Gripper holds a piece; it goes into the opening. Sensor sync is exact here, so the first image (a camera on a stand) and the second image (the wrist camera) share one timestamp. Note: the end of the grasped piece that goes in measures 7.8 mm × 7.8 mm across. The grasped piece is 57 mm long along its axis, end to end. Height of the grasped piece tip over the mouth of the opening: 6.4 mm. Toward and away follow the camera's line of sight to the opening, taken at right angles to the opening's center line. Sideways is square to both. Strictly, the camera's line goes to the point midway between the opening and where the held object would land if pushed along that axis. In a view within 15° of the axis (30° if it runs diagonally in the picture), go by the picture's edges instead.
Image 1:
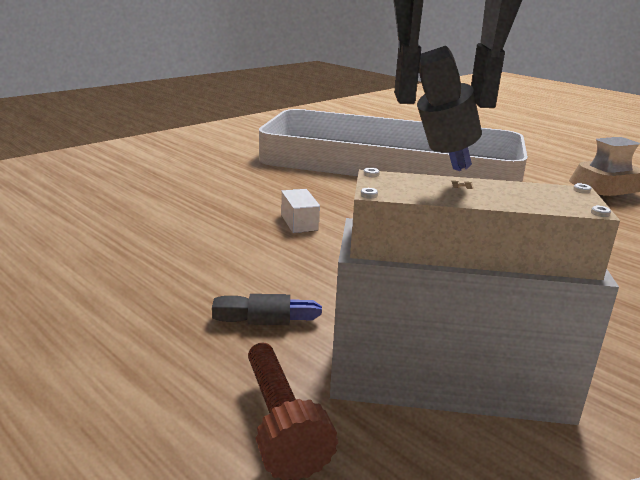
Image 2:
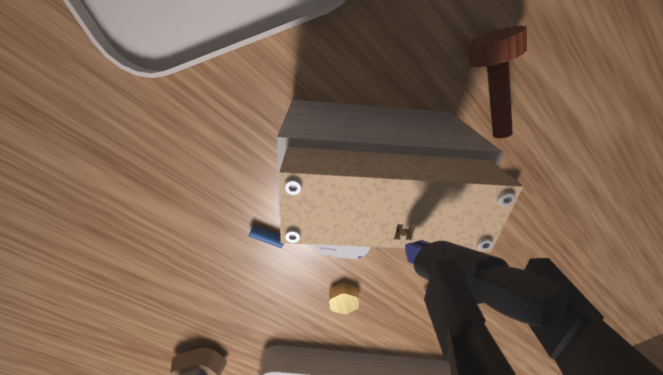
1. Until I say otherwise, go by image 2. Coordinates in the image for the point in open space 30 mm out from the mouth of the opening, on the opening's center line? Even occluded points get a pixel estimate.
(425, 286)
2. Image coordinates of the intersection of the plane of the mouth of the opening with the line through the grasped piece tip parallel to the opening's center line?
(404, 237)
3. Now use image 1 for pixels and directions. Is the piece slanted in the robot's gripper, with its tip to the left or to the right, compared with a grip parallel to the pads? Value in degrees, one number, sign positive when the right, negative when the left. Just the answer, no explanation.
+21
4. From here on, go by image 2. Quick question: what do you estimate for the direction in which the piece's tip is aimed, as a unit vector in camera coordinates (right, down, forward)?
[-0.40, -0.07, 0.92]
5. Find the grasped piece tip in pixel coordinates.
(408, 247)
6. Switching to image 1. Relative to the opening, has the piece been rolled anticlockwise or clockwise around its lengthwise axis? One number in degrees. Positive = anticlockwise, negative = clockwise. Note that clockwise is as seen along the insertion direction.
+5
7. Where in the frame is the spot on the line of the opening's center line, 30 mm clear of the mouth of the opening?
(473, 113)
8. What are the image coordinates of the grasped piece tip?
(462, 167)
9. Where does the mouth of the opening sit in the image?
(462, 184)
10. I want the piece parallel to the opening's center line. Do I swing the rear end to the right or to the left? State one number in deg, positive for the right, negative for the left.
+15
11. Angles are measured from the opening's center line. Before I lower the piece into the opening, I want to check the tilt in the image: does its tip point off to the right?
Yes
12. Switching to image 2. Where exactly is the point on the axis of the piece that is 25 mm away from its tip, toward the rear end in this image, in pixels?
(453, 266)
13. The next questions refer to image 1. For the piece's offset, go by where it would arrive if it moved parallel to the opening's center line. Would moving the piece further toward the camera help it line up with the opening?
Yes
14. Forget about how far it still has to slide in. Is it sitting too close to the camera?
No
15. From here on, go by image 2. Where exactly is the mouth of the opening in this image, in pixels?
(405, 232)
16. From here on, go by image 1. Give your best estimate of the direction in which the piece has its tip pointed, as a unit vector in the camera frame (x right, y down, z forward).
[0.34, 0.59, 0.73]
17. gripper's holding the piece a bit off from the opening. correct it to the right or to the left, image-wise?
to the right
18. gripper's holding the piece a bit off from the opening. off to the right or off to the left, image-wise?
to the left
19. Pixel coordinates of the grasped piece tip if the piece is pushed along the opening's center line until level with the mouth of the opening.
(460, 182)
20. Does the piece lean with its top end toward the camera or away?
toward
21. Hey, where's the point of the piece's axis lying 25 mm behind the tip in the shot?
(451, 123)
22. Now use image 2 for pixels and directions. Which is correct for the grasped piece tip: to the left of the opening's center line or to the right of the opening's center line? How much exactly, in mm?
1.0 mm left
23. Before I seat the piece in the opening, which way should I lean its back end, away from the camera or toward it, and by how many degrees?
Away from the camera, by 16 degrees.
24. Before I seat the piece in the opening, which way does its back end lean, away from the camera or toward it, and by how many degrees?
Toward the camera, by 16 degrees.
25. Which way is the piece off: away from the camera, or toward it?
away
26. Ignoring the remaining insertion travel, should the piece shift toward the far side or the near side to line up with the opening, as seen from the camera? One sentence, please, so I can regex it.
It should shift toward the near side.
